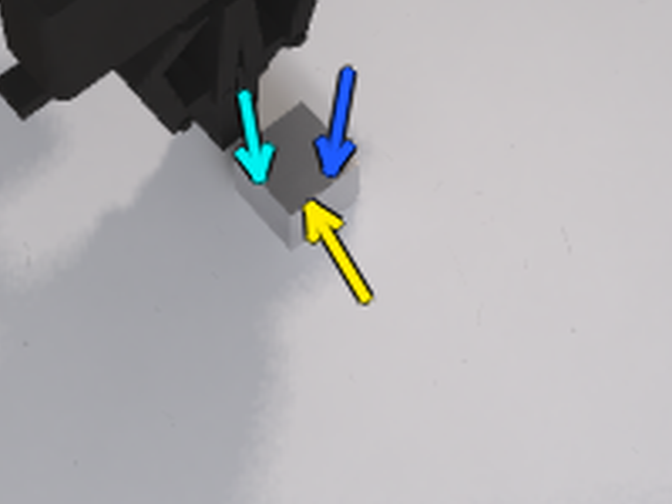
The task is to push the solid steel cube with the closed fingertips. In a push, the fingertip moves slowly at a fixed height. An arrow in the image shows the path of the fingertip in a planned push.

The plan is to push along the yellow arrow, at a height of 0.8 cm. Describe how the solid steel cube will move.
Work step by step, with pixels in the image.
The push goes from (365, 297) to (311, 207).
In the image, it goes mostly up.
The center of mass is at (296, 176). Projected to the push's height, it's at (296, 184).
The push's line passes through the center of mass.
Pushing up, through the center of mass, slides it with almost no turn.
Answer: It slides along with almost no turn.
